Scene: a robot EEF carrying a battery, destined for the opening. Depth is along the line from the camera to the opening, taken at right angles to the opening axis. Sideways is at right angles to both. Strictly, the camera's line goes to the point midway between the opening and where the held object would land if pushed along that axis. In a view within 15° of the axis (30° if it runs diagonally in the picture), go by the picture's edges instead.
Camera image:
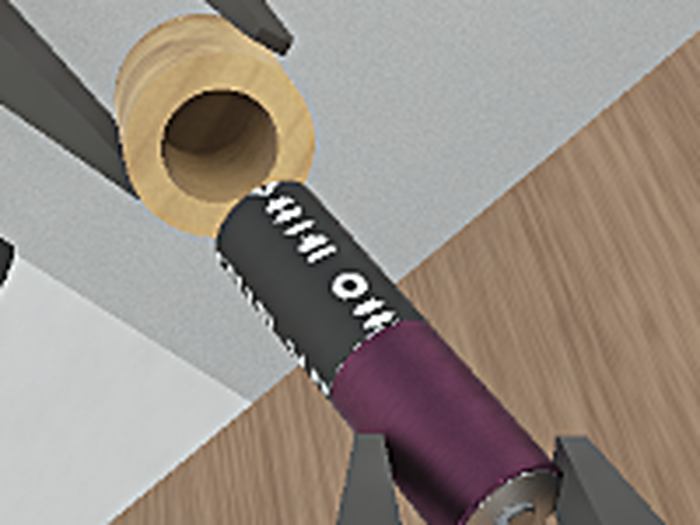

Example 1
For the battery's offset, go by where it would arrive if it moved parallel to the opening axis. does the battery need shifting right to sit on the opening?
no

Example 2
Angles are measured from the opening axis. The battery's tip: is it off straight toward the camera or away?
Toward, by 29.8°.

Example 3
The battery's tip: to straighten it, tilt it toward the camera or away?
Away, by 29.8°.

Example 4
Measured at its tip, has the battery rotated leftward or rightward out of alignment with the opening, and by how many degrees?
Leftward, 12.9°

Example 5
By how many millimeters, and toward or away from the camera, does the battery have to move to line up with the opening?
5.0 mm toward the camera.

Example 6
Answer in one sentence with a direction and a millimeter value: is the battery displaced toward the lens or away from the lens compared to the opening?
It is displaced 5.0 mm away from the lens.

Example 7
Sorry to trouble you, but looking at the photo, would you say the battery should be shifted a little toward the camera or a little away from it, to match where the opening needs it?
toward
